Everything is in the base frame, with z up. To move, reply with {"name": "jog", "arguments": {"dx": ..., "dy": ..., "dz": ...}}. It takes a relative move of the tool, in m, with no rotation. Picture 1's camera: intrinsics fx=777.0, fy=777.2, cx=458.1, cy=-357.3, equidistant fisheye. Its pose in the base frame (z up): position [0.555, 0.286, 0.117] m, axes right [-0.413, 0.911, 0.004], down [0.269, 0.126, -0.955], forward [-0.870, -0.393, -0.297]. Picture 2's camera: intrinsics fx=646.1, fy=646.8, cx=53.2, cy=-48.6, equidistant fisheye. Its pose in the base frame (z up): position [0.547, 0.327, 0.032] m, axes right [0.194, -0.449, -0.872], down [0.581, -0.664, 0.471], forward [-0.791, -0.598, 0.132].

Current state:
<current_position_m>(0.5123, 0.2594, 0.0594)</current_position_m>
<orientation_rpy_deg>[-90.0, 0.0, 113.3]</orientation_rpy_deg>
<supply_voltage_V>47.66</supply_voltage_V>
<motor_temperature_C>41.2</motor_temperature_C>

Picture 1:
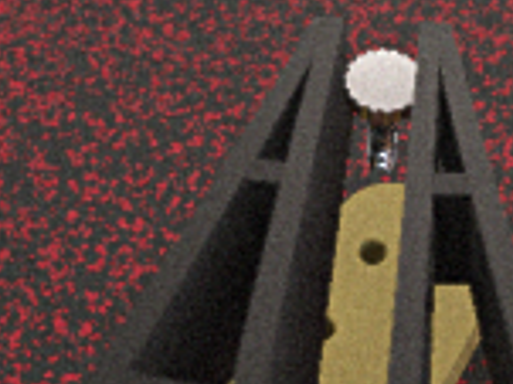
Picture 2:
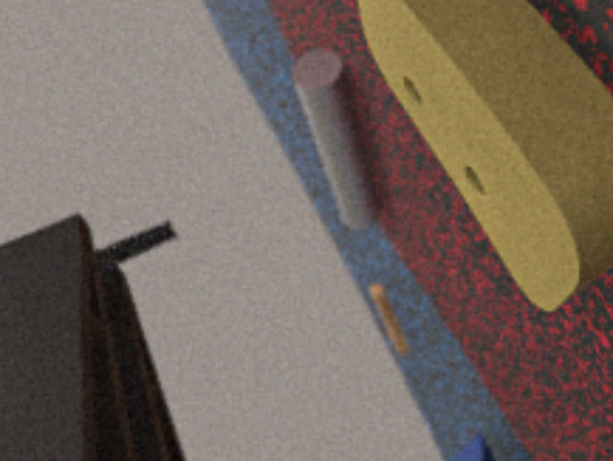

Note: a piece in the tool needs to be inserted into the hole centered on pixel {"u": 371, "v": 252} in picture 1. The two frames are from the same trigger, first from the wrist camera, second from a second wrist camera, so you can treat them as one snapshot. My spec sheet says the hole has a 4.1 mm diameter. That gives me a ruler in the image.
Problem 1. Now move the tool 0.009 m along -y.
{"name": "jog", "arguments": {"dx": 0.0000, "dy": -0.0090, "dz": 0.0000}}

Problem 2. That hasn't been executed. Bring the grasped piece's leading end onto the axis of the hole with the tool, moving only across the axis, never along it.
{"name": "jog", "arguments": {"dx": -0.0039, "dy": -0.0059, "dz": 0.0000}}
